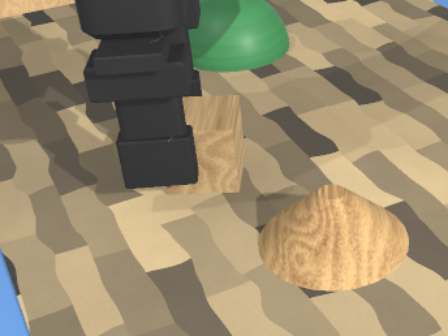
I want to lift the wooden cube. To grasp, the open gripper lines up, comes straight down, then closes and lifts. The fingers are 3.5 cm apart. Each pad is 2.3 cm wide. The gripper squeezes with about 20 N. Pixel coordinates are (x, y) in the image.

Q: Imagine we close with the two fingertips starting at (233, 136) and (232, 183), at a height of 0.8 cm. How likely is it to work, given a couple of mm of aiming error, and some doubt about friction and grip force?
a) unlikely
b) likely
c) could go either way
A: c
